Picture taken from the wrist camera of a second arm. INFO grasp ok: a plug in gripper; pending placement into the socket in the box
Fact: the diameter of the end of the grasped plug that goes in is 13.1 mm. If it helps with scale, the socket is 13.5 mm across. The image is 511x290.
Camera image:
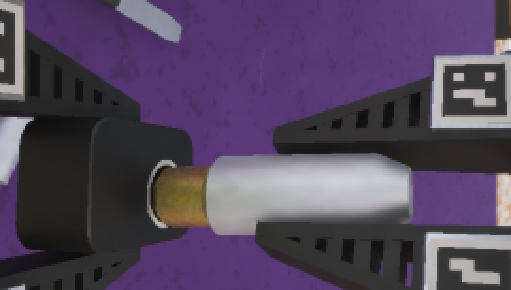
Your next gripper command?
Shift the plug 0.7 mm up in the image and 6.0 mm away from the camera. Then push it straight in.
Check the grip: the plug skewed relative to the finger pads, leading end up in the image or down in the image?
down
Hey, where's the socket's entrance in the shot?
(165, 193)
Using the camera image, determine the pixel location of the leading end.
(163, 196)
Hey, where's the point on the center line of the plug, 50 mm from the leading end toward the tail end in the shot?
(390, 194)
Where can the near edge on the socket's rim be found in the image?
(149, 192)
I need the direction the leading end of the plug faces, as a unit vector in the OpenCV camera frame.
[-0.98, 0.03, 0.20]
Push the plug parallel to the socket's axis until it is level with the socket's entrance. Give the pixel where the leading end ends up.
(151, 196)
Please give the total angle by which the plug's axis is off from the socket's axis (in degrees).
2°
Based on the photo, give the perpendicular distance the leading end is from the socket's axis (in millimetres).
6.0 mm
